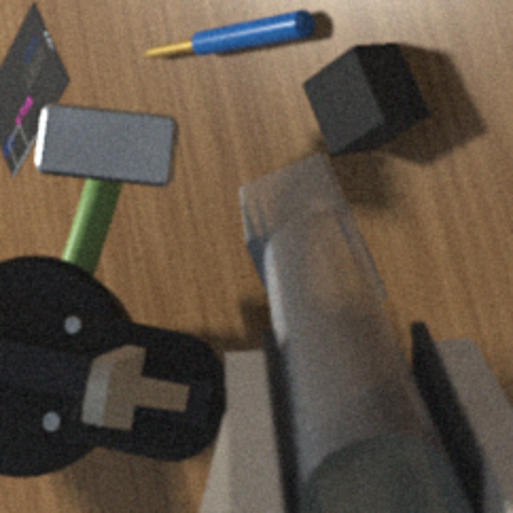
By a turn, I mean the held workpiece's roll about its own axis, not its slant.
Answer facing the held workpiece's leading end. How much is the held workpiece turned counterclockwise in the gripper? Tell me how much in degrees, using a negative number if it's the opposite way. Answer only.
-19

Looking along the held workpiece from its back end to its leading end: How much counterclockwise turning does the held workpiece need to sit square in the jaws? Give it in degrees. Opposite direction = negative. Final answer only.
-19
